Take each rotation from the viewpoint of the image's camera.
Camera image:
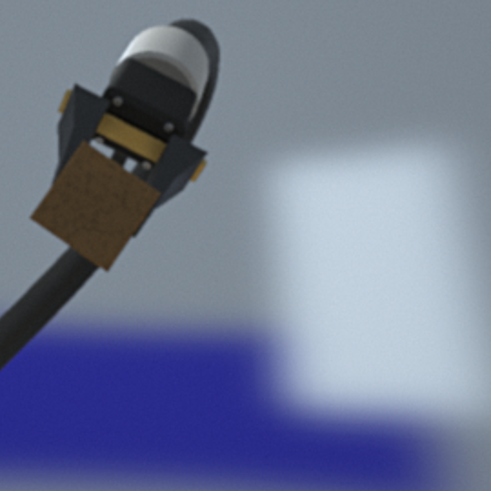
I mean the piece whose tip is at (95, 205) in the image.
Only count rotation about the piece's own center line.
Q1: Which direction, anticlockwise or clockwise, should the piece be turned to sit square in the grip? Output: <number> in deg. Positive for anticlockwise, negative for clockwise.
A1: +7.2
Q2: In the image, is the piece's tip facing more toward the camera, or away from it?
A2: toward
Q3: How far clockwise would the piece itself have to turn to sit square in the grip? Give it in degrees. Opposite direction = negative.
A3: -7.2
